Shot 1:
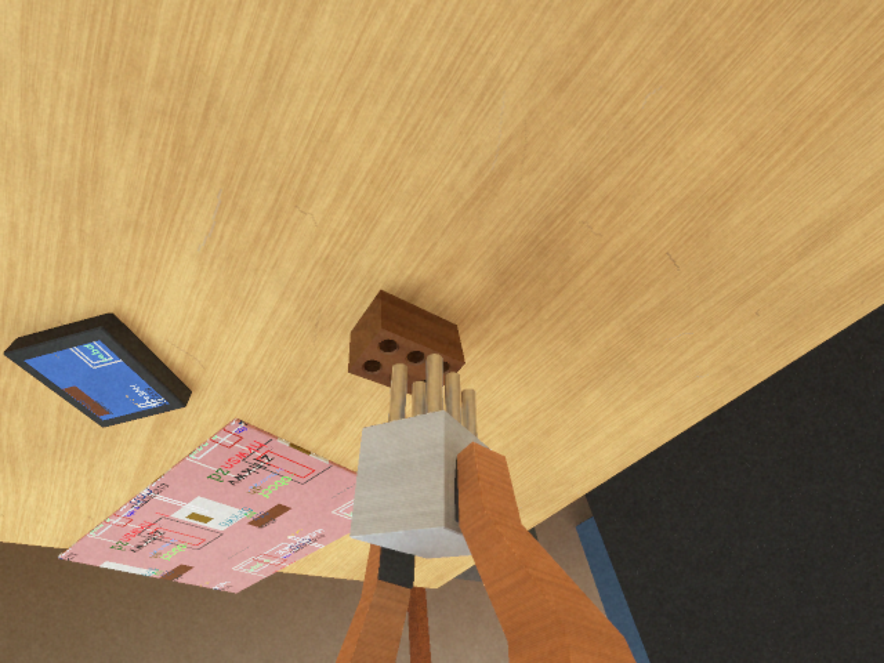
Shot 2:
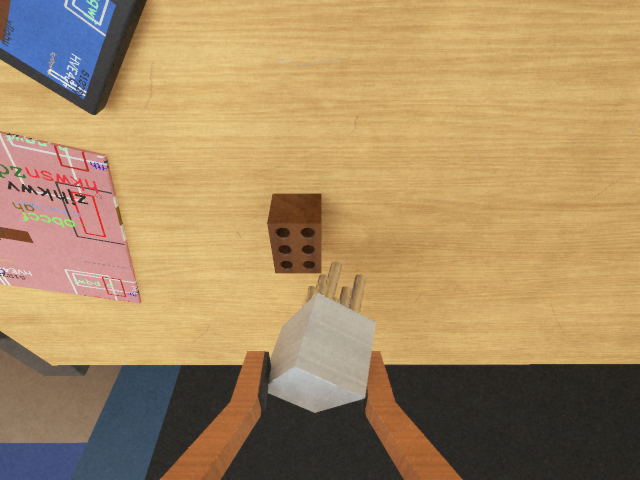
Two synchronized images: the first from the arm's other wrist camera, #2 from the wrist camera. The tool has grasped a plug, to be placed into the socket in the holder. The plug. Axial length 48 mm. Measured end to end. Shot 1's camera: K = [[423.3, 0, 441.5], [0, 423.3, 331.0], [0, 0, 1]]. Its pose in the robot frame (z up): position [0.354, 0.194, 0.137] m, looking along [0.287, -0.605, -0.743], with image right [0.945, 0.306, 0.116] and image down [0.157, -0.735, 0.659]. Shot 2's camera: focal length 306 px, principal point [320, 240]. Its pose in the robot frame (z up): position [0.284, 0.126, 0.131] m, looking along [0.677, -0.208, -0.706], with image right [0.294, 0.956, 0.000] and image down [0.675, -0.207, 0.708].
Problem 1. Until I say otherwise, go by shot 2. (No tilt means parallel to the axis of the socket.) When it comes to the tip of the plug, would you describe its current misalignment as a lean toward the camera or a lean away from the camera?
Toward
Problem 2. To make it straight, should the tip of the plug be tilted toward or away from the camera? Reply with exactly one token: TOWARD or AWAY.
AWAY
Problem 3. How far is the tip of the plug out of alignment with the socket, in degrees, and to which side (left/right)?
14 degrees, right
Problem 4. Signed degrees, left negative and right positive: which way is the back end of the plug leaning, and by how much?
-14°
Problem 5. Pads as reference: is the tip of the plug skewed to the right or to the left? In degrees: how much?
Right, 14°
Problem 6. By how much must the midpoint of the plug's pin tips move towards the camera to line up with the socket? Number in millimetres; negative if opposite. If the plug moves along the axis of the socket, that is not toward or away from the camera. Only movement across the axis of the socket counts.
-3.1
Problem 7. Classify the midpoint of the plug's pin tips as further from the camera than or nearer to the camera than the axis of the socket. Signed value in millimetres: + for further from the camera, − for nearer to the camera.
-3.1
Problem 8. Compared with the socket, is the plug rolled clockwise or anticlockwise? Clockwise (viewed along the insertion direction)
Clockwise
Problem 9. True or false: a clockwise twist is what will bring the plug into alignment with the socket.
False
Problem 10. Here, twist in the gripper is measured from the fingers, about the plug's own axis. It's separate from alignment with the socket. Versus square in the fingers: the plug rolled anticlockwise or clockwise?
Clockwise
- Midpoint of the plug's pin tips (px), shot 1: [435, 380]
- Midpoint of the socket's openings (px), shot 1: [407, 368]
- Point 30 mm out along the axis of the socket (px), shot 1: [412, 433]
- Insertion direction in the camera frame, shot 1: [-0.12, -0.66, 0.74]
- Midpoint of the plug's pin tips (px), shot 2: [335, 283]
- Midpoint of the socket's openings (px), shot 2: [296, 250]
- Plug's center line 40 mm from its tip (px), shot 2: [312, 370]
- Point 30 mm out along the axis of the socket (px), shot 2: [292, 300]
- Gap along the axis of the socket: 22.9 mm
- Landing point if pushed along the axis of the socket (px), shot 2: [333, 247]
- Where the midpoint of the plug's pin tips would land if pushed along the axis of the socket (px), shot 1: [429, 333]
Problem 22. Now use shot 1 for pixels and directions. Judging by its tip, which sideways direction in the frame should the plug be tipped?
Left
